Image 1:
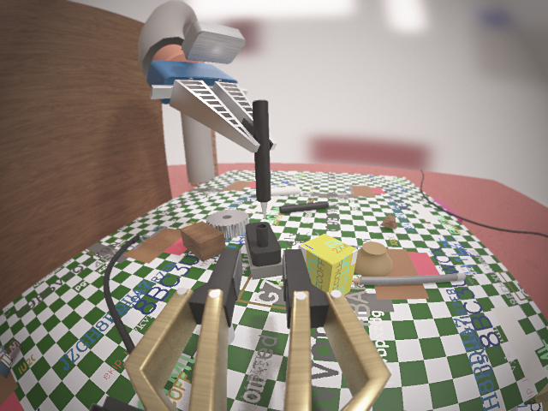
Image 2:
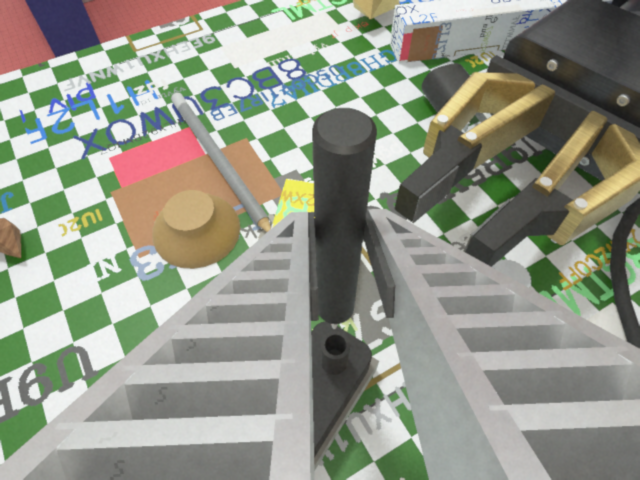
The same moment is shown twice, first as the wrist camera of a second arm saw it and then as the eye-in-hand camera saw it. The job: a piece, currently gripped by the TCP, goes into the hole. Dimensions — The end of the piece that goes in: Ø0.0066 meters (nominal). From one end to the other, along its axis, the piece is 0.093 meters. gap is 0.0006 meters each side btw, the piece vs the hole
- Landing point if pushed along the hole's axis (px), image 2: (333, 335)
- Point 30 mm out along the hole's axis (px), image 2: (338, 309)
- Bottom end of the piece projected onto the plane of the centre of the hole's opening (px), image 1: (265, 227)
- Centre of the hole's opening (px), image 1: (261, 226)
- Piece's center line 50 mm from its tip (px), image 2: (338, 251)

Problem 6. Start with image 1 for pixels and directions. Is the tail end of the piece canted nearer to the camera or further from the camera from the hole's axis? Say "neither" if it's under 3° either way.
neither
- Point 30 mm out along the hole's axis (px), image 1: (260, 192)

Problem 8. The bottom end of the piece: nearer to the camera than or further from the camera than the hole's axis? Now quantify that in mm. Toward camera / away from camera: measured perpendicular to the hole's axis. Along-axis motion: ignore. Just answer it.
Nearer, 2.1 mm
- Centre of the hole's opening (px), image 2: (335, 344)
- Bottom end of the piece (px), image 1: (264, 218)
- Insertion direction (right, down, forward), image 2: [0.00, 0.54, 0.84]
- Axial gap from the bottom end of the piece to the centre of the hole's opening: 8.1 mm

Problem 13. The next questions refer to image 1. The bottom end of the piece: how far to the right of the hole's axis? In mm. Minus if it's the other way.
2.7

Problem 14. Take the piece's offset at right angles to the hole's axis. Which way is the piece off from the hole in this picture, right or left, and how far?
Right, 2.7 mm
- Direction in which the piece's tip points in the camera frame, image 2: [0.01, 0.54, 0.84]
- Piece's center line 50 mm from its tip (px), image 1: (262, 157)
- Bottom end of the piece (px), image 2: (334, 327)
